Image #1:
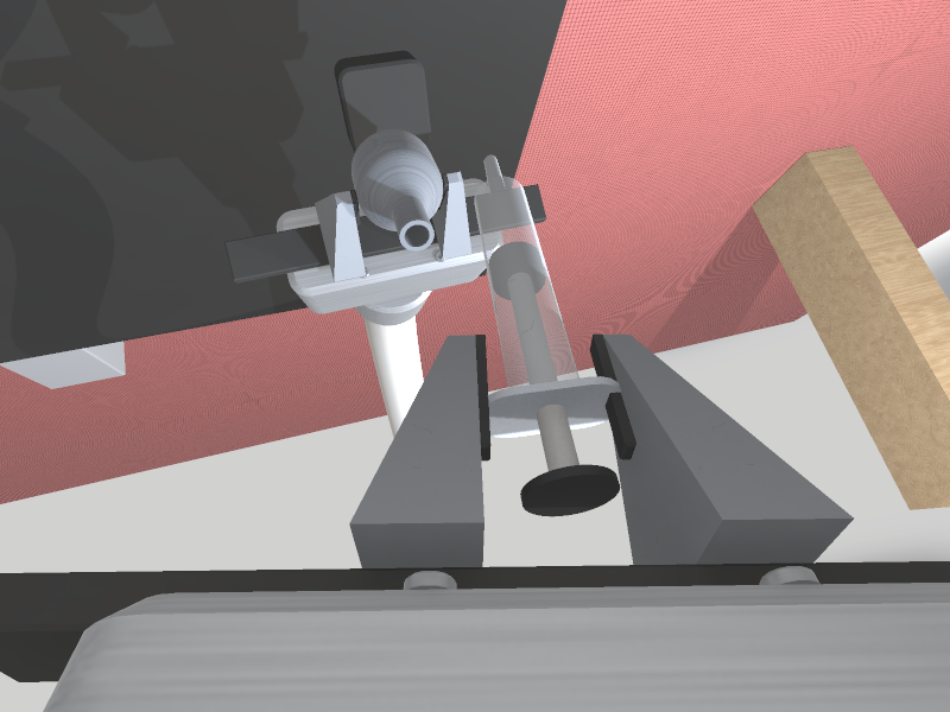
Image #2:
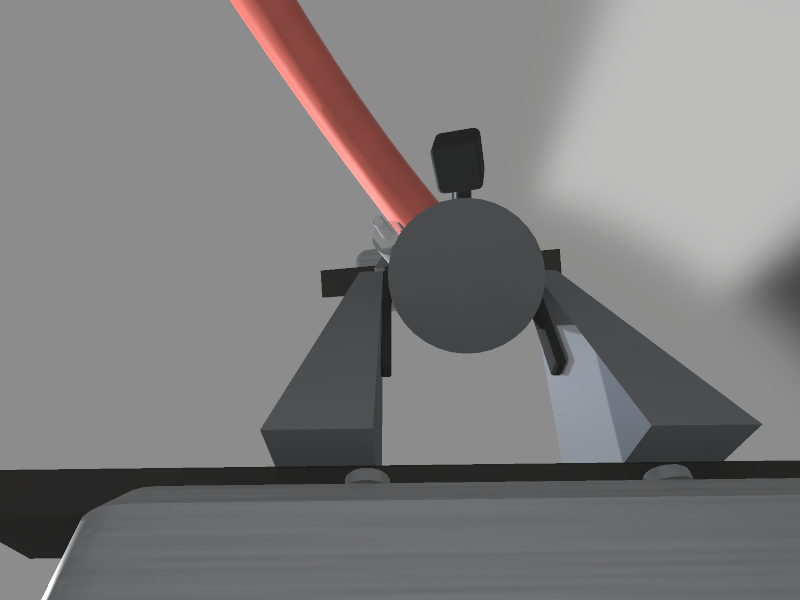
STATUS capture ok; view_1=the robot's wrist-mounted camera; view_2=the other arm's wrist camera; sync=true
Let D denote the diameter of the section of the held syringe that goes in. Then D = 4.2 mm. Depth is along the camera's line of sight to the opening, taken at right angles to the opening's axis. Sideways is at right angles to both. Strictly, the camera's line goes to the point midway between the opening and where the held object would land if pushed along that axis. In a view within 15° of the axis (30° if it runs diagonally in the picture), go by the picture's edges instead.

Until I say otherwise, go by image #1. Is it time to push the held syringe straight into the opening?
Not yet. Swing the held syringe's rear end 10.9 deg right and 3.0 deg toward the camera, pivoting on its leading end. Shift the held syringe 27.4 mm left and 14.4 mm away from the camera. Then slide it straight in.
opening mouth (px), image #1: (417, 236)
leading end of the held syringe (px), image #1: (490, 160)
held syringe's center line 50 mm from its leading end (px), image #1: (522, 296)
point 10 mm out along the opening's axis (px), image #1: (423, 254)
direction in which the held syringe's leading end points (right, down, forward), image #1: [-0.11, -0.77, 0.62]
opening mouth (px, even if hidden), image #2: (447, 292)
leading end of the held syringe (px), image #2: (378, 220)
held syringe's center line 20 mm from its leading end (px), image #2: (391, 240)
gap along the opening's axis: 7.8 mm
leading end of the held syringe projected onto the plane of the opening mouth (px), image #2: (376, 214)
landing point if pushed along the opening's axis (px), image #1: (482, 149)
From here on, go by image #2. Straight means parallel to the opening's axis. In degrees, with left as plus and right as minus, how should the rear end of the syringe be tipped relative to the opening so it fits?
+9.2°
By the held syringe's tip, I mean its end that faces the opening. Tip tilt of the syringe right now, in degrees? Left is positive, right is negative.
+9.2°
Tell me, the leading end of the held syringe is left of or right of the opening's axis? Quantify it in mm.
left, 20.8 mm
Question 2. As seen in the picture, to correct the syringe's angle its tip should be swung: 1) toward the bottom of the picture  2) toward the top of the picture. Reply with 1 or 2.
1
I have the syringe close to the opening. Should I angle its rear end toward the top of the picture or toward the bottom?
Top
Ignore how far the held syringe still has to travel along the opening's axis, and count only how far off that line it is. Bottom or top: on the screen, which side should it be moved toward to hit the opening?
bottom
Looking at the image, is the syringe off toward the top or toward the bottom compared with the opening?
It's off toward the top of the image.
